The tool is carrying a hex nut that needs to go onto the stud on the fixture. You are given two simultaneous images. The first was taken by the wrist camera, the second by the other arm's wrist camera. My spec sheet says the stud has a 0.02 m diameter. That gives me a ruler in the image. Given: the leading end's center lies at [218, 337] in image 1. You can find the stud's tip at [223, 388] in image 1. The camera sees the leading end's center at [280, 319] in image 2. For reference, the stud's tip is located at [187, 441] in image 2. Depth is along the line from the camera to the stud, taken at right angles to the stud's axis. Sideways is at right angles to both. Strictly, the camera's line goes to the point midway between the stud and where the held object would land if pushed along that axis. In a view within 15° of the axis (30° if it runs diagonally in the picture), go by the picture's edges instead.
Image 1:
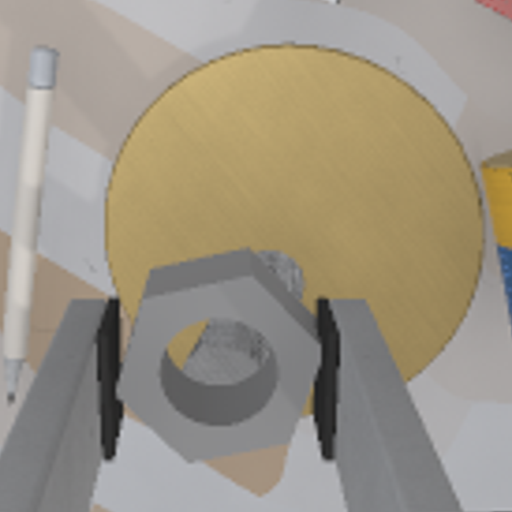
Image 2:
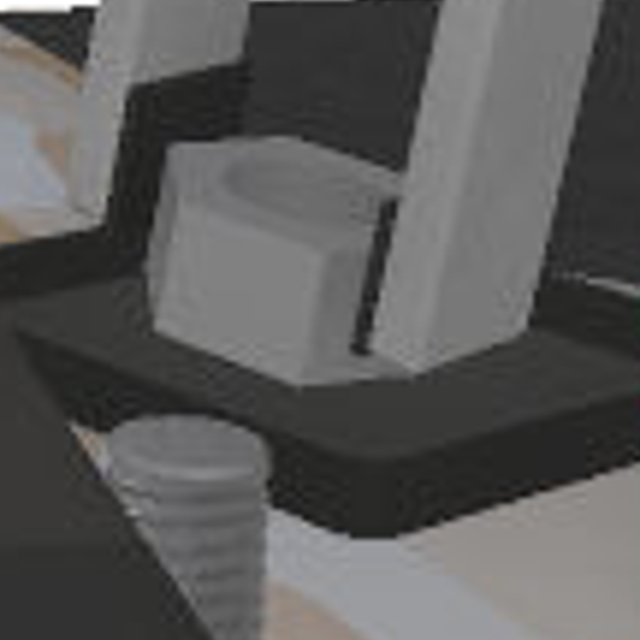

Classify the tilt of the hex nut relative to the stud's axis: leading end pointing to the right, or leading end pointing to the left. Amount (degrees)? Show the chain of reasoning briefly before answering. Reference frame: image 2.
Leading end at [280, 319]
10 mm back along its center line: [296, 245]
If it were straight, that would be at [283, 240]
The difference has a component of 12.2 px to the right
At about 8.46 px/mm, that's 12.2 / 8.46 = 1.4 mm
Its rear end leans asin(1.4 / 10) = 8° that way, so its leading end points to the left
=> Left, 8 deg
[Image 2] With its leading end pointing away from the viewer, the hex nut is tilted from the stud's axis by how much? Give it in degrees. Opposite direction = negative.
7
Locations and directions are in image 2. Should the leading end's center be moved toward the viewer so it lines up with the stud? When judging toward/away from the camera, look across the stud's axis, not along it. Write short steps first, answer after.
Image 2: leading end at [280, 319], stud at [187, 441]
Image 1: leading end at [218, 337], stud at [223, 388]
Let g be the gap along the axis, d the offset away from image 2's camera, and s the offset to the right in image 2
s ≈ 10.5 mm
In image 2 it looks 15.4 mm out along the axis: 0.94 g + 0.33 d - 0.01 s = 15.4
In image 1 it looks -4.8 mm across the axis (right is positive): -0.85 d + 0.53 s = -4.8
Solving: g = 12.2 mm, d = 12.2 mm
=> Yes
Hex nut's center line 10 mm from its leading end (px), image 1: [218, 357]
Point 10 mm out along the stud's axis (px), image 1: [214, 408]
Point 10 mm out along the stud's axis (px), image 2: [190, 361]
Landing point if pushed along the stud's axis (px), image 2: [277, 414]
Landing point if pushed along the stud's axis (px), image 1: [229, 315]
